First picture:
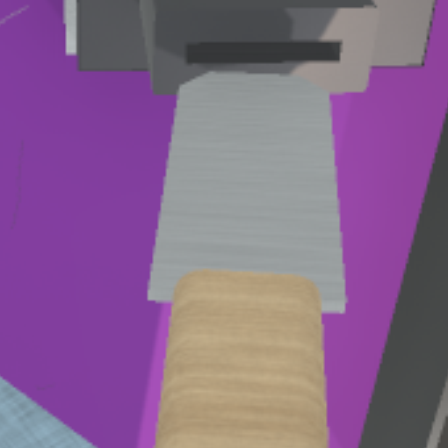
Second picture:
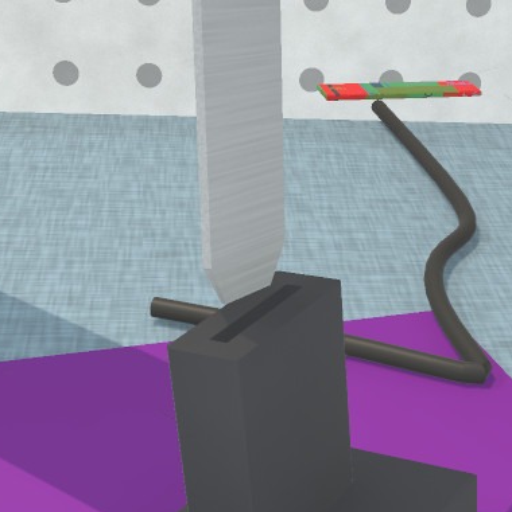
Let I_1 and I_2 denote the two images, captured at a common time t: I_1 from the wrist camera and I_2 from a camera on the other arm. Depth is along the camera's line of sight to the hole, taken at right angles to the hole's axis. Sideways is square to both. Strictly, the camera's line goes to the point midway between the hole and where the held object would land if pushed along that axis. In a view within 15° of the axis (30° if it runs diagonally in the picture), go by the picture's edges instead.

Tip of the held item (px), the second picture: (246, 294)
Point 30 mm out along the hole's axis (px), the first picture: (287, 121)
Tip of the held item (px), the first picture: (253, 75)
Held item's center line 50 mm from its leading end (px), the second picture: (238, 27)
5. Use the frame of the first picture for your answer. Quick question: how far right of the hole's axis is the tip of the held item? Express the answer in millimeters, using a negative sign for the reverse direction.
-2.9
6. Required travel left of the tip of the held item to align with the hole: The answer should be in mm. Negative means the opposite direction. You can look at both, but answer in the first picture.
-2.9
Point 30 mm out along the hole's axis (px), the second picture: (244, 160)
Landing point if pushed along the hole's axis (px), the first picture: (252, 70)
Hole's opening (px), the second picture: (258, 312)
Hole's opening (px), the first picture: (263, 52)
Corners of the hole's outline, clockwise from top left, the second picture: (209, 339), (286, 284), (303, 286), (226, 342)
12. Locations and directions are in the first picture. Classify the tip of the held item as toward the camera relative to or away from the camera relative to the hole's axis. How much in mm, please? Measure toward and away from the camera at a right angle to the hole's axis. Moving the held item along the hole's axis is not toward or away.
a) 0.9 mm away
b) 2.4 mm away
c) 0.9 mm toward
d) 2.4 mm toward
b
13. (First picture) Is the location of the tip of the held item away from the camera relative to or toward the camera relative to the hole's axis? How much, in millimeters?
Away, 2.4 mm
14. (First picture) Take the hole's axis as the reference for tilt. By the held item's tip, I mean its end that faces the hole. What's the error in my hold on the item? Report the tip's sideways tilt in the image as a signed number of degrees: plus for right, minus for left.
8°
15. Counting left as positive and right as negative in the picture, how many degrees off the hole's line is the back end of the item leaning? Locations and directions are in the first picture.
8°
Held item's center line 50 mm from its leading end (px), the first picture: (248, 210)
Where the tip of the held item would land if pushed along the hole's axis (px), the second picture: (248, 306)
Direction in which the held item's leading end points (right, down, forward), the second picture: [0.01, 0.95, 0.31]
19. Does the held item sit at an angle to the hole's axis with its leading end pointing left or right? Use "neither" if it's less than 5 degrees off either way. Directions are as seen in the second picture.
neither
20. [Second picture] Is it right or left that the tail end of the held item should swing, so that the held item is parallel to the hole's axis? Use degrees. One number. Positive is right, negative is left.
-4
